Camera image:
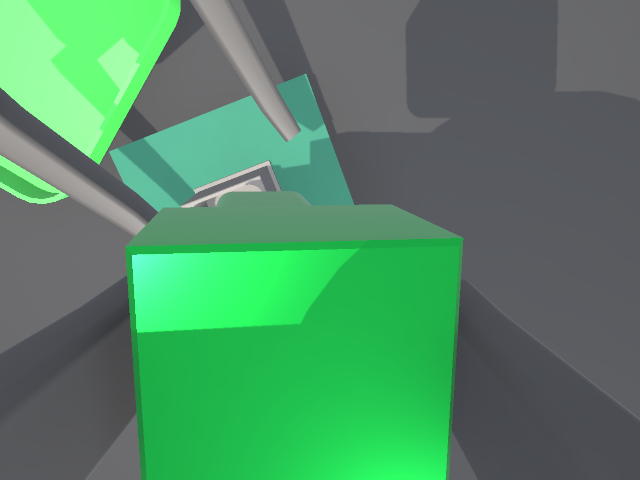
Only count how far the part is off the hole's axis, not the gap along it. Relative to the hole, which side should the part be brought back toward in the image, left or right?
Left

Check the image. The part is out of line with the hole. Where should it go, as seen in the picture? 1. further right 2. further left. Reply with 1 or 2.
2

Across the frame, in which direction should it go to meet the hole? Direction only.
left

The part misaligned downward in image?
No

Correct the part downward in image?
Yes

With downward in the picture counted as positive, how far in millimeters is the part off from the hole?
-6 mm

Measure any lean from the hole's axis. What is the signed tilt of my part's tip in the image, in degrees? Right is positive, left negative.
-7.5°

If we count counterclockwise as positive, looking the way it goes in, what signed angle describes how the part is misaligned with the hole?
-21.3°

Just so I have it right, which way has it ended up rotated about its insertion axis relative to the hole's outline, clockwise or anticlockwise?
Clockwise

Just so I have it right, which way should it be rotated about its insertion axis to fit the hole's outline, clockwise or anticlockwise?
Anticlockwise

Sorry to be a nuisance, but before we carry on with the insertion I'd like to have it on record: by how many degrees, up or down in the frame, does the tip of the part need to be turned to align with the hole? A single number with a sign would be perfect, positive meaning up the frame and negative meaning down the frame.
+2.6°
